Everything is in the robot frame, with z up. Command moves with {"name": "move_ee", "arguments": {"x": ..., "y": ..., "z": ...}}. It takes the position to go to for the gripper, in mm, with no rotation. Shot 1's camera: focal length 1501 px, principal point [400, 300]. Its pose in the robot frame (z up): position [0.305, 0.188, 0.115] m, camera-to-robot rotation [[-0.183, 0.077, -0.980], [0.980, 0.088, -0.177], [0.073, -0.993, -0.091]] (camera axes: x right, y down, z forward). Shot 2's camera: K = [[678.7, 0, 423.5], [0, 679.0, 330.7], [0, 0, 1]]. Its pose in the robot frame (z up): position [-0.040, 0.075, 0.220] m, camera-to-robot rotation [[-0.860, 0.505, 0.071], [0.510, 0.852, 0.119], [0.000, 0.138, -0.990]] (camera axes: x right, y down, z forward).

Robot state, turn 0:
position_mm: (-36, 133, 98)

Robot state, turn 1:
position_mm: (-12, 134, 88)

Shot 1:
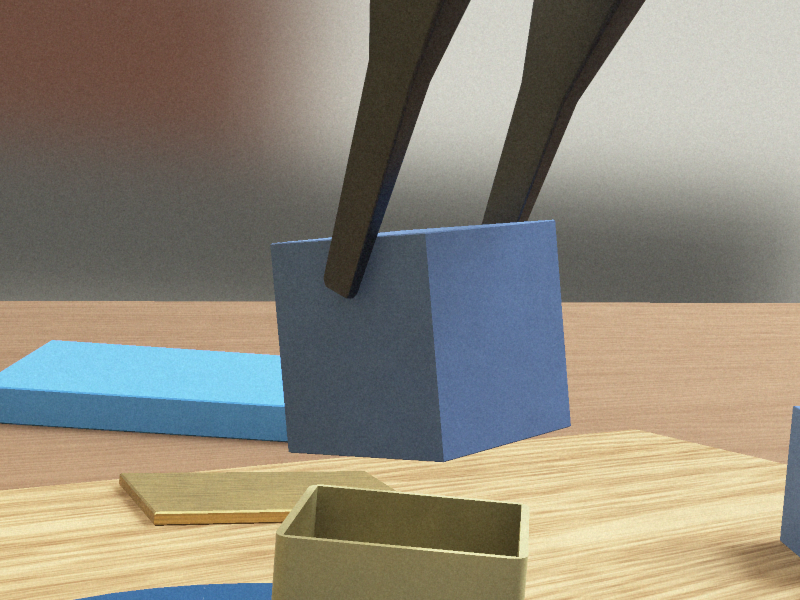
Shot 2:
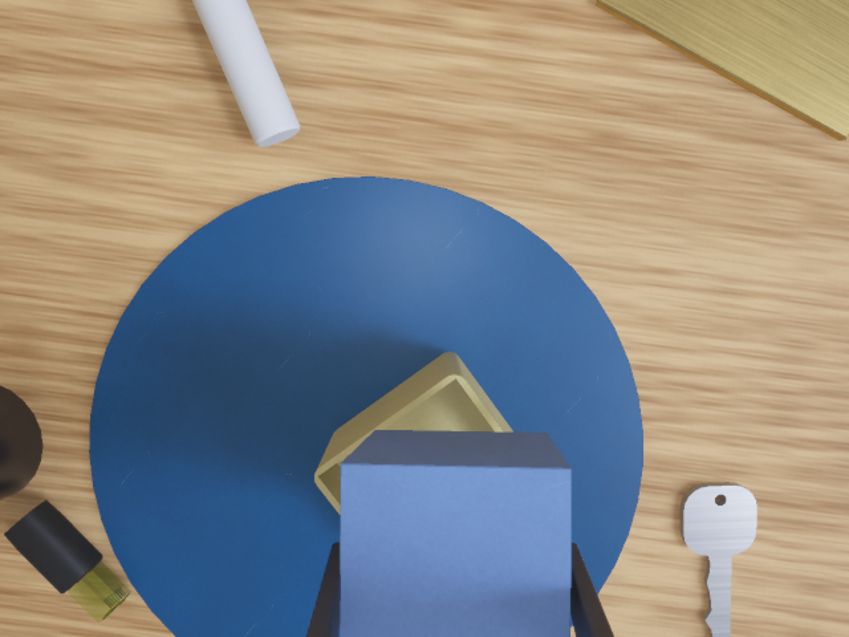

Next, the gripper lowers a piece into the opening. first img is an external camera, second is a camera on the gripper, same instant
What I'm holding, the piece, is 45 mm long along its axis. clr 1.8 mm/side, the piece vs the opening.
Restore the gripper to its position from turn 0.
{"name": "move_ee", "arguments": {"x": -36, "y": 133, "z": 98}}
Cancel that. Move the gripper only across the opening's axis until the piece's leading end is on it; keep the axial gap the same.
{"name": "move_ee", "arguments": {"x": -7, "y": 132, "z": 88}}
